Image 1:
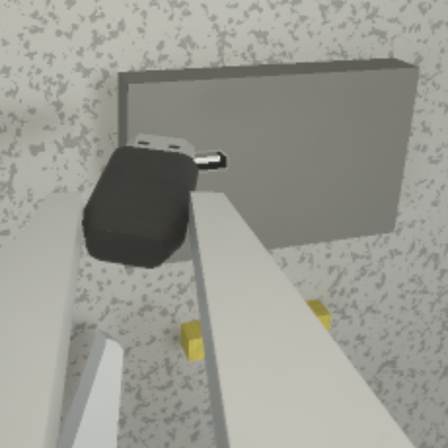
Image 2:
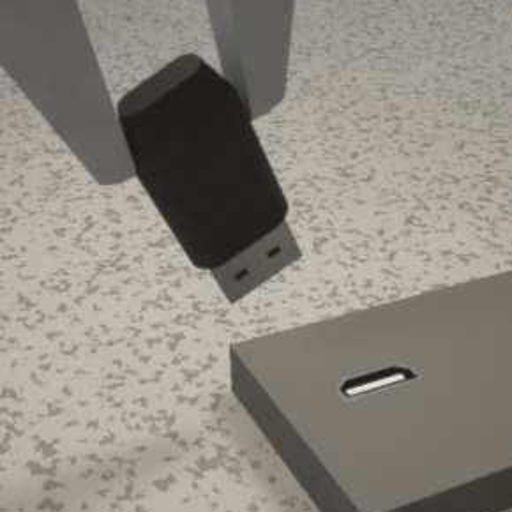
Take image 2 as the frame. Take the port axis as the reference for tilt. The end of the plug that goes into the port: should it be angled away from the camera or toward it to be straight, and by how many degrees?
Toward the camera, 18°
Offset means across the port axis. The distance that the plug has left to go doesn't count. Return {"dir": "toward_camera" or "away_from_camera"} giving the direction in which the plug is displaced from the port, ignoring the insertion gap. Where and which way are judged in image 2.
{"dir": "away_from_camera"}
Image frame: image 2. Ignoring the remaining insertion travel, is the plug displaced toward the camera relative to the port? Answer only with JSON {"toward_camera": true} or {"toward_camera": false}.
{"toward_camera": false}
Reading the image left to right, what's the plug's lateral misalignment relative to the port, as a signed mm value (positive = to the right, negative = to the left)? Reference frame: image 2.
-20 mm
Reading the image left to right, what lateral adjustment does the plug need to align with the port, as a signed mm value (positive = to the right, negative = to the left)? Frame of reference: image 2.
+20 mm
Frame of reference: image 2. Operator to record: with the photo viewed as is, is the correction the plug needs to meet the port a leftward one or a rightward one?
Rightward
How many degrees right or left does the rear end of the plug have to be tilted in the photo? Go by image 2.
20° right.
